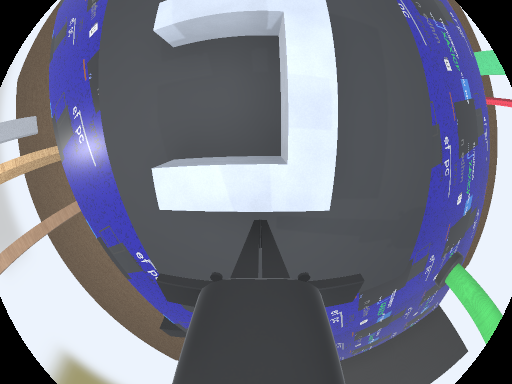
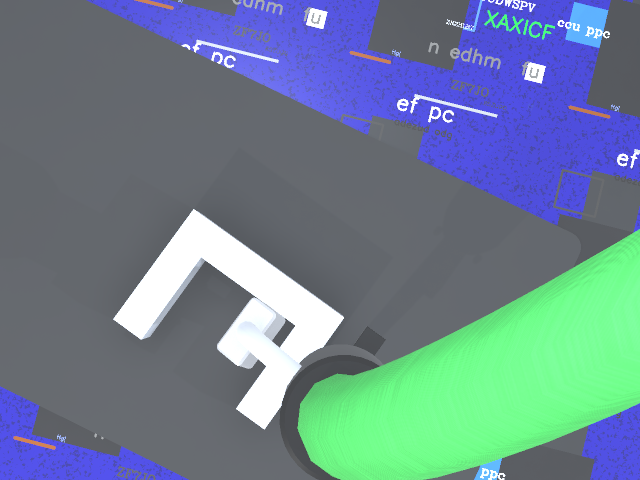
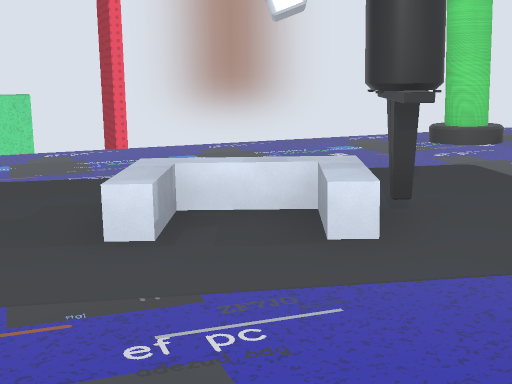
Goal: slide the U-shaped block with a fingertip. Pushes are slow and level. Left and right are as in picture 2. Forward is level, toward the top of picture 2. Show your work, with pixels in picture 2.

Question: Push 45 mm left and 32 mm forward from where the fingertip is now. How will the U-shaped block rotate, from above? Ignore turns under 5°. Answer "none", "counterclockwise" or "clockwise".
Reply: Center of mass: (239, 305)
Path: (336, 374) to (282, 335)
The line of the push goes through the center of mass.
That leaves almost no lever to turn it.
Answer: none
